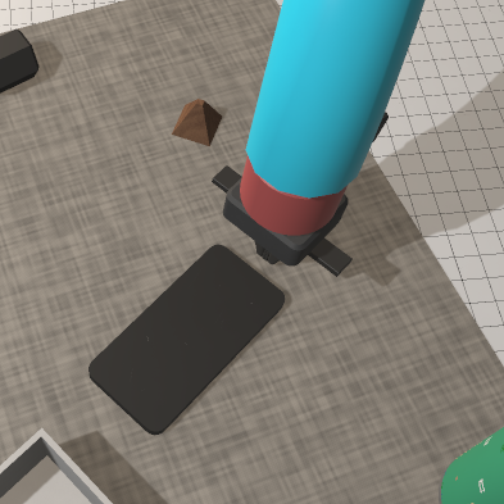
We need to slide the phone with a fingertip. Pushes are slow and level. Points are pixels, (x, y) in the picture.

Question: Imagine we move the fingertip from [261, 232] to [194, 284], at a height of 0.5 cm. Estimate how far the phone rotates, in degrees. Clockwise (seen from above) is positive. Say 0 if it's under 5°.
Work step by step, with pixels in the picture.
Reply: In the picture, it goes mostly left.
The center of mass is at [188, 334].
The push's line passes above the center of mass.
Pushing left, above the center of mass, turns it counterclockwise.
Answer: -8
